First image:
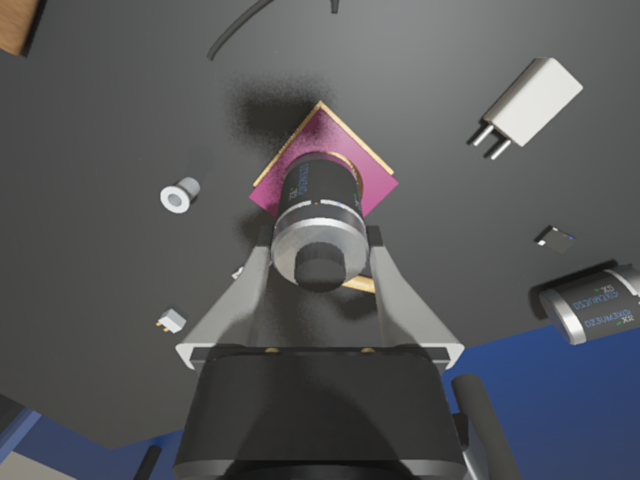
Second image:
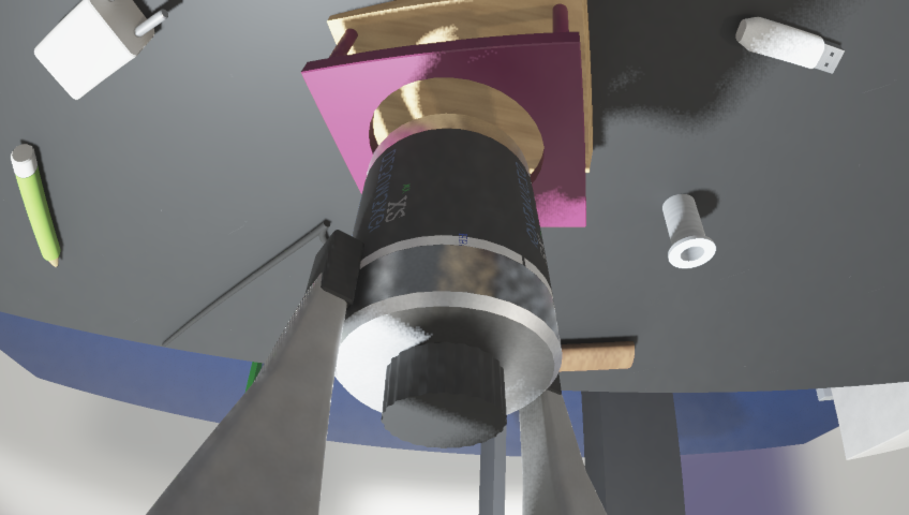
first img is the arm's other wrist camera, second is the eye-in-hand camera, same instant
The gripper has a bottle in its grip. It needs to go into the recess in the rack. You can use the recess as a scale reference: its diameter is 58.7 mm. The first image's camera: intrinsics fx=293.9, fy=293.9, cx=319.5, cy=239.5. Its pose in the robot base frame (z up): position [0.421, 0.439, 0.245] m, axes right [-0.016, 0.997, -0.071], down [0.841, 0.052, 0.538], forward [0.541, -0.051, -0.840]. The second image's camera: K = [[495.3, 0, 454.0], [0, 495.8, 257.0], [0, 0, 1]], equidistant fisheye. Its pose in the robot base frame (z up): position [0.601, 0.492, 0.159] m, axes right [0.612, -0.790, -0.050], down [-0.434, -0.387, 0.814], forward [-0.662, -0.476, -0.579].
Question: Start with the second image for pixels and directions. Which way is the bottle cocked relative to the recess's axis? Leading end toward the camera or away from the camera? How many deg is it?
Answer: Away, 13 deg
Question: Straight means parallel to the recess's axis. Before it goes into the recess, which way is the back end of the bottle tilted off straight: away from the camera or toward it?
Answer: The back end is tilted 13° toward the camera.
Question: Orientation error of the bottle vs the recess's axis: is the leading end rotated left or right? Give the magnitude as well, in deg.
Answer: Left, 7 deg
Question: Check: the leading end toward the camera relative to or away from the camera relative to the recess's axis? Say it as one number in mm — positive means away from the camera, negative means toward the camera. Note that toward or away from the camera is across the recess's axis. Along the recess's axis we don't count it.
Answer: 7
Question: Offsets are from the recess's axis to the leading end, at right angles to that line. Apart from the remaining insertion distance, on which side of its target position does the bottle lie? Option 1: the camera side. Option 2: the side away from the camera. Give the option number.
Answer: 2
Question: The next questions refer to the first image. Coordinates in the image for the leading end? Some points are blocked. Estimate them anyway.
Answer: (319, 185)
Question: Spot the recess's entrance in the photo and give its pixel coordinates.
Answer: (324, 191)
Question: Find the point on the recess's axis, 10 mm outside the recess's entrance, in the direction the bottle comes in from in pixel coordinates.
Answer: (325, 195)
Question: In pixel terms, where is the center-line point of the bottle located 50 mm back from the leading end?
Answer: (319, 230)
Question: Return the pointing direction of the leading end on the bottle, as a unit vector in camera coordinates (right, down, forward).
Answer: [0.00, -0.67, 0.74]
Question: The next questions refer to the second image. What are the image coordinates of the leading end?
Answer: (448, 182)
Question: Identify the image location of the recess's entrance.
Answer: (454, 150)
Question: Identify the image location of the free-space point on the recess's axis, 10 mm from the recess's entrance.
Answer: (449, 172)
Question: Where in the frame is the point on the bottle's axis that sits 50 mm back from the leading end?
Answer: (446, 296)
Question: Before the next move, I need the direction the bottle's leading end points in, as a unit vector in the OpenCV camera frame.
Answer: [0.00, -0.70, 0.72]
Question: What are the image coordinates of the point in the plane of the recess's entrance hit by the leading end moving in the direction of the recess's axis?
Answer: (452, 166)
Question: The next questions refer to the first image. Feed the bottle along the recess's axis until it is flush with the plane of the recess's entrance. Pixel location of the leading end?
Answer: (320, 182)
